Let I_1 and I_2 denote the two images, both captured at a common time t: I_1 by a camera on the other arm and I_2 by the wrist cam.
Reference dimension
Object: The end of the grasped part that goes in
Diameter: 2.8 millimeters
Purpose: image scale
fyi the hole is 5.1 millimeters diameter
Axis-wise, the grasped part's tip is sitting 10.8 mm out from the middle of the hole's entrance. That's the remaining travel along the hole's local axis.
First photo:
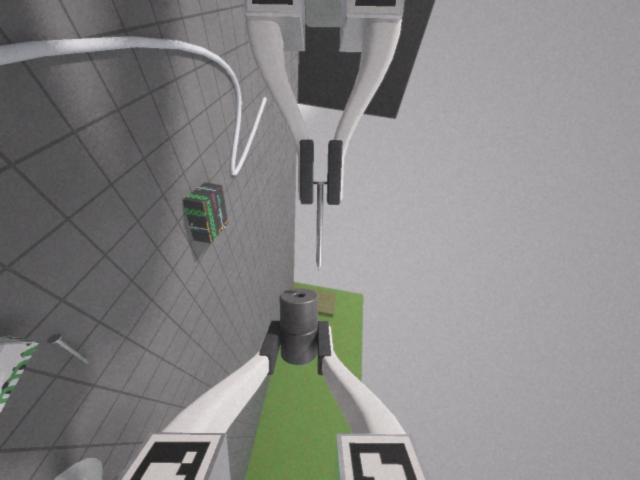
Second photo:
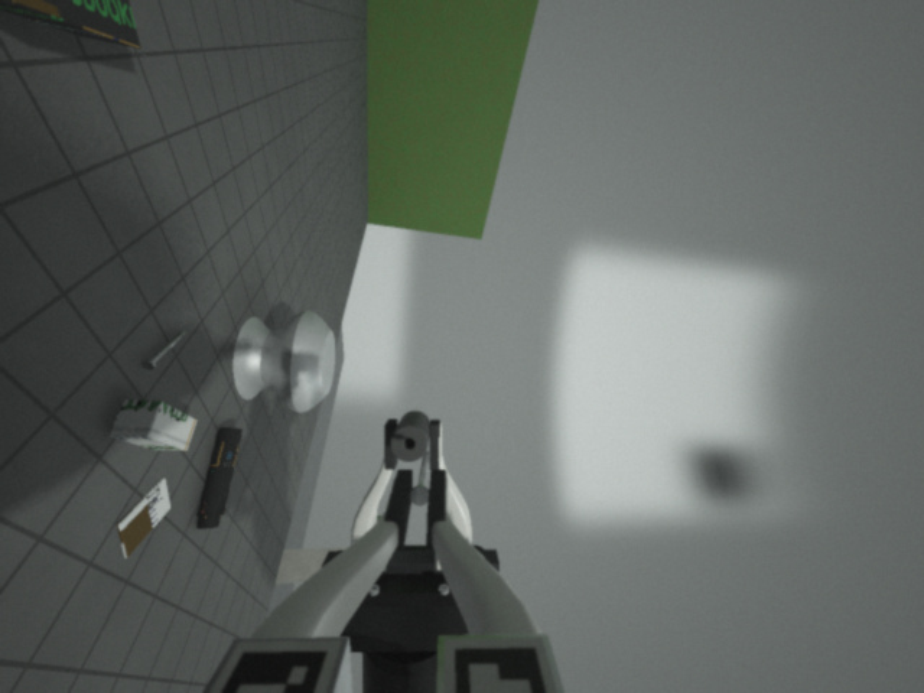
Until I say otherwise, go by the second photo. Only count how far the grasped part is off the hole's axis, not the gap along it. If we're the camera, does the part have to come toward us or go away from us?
away from us
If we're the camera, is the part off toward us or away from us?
toward us
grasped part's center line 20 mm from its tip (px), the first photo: [319, 225]
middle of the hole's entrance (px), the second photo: [408, 444]
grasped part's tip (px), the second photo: [427, 451]
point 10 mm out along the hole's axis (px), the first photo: [299, 273]
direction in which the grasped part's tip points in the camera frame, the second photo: [-0.03, -0.07, 1.00]
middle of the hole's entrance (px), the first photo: [299, 294]
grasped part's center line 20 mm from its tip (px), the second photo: [423, 471]
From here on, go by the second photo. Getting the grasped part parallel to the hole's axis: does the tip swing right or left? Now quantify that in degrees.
0°
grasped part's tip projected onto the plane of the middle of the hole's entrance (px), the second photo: [428, 442]
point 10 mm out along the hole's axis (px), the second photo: [406, 452]
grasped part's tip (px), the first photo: [319, 271]
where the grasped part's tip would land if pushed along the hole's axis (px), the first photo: [318, 294]
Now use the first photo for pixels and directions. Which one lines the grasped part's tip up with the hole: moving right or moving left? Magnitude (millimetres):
8.8 mm left
